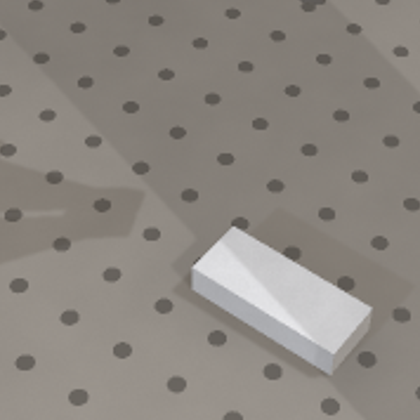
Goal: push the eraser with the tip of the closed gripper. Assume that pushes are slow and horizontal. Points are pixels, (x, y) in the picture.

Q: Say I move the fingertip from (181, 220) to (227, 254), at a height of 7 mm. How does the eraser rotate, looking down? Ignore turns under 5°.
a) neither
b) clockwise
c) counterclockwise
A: a
